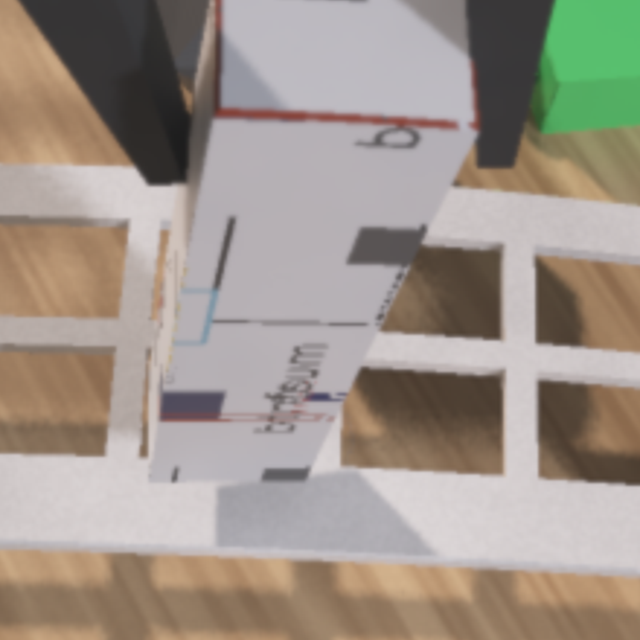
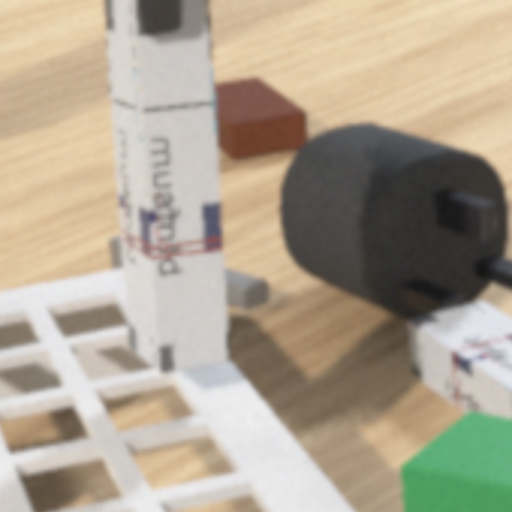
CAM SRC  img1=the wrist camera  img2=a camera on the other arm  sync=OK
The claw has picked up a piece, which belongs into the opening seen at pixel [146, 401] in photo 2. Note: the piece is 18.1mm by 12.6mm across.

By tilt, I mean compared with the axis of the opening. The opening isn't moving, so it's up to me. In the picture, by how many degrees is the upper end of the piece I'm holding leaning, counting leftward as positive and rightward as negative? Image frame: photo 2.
-3°
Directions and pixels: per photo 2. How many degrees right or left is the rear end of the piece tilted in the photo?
3° right.
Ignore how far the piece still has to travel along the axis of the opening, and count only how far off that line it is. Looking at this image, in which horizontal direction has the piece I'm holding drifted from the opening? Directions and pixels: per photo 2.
To the right.
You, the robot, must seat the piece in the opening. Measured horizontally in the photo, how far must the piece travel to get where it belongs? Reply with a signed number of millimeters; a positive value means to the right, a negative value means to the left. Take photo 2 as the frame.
-7 mm
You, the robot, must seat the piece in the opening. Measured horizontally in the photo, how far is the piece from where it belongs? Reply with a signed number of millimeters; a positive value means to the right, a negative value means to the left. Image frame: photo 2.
+7 mm
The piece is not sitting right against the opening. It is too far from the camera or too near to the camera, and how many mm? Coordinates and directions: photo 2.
Too far from the camera, by 2 mm.
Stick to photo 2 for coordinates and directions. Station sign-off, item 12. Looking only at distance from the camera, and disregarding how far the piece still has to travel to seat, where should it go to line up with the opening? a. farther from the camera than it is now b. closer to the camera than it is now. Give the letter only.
b
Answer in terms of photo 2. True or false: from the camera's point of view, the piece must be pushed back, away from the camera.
False
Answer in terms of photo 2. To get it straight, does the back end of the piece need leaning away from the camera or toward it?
Toward the camera
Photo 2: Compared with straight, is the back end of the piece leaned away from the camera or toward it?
Away from the camera
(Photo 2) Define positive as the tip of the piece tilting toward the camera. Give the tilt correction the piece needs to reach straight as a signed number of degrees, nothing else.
-6
